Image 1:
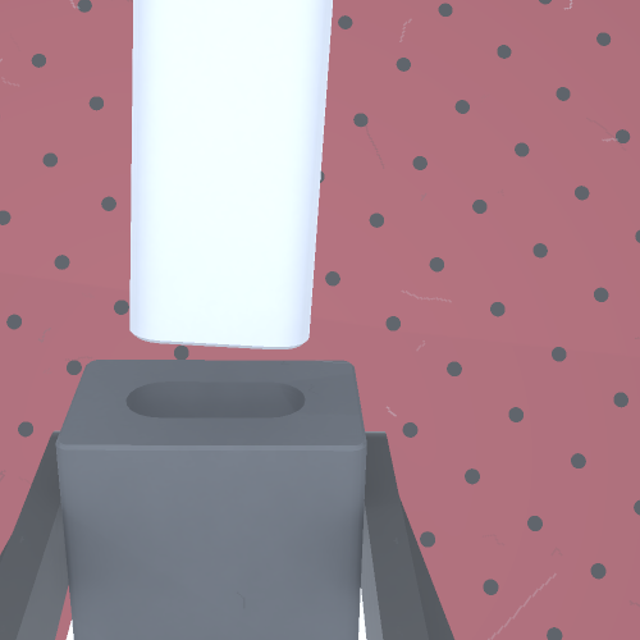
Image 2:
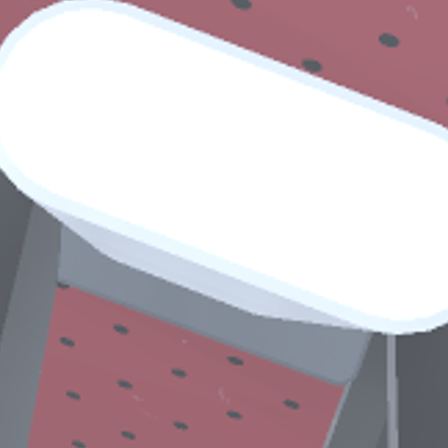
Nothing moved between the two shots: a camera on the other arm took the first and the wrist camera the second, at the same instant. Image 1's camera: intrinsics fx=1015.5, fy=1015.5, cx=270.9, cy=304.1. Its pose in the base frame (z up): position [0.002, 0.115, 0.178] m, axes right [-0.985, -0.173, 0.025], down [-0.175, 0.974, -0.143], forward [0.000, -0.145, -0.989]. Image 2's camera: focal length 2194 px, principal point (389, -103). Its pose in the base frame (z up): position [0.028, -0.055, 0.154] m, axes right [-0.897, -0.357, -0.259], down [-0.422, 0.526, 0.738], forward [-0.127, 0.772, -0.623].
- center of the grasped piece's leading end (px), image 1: (219, 335)
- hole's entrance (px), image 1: (215, 399)
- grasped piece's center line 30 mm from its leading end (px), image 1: (230, 55)
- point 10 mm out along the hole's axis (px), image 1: (214, 320)
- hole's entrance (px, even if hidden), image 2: (212, 203)
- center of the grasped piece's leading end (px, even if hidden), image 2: (201, 242)
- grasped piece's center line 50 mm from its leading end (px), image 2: (214, 219)
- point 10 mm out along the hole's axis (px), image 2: (206, 204)
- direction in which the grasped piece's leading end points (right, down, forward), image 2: [-0.10, 0.18, 0.98]
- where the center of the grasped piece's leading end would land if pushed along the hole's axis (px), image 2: (208, 239)
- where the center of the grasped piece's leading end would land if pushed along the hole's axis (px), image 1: (220, 411)
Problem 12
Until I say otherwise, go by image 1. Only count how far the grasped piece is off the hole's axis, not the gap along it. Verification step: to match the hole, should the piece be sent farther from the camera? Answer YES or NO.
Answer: YES
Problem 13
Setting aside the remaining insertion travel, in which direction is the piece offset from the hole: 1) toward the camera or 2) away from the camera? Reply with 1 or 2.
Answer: 1
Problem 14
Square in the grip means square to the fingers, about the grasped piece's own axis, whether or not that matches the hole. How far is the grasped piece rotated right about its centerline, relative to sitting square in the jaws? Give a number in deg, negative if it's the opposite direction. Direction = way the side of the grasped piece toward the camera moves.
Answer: -20
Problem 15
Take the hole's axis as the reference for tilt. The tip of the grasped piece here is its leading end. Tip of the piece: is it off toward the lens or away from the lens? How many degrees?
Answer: Toward the lens, 4°
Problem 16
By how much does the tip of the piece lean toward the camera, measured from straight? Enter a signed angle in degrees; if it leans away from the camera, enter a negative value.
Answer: 4°
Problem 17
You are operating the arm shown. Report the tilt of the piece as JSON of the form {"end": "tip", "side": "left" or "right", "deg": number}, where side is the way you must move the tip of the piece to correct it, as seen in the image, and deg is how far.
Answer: {"end": "tip", "side": "right", "deg": 3}
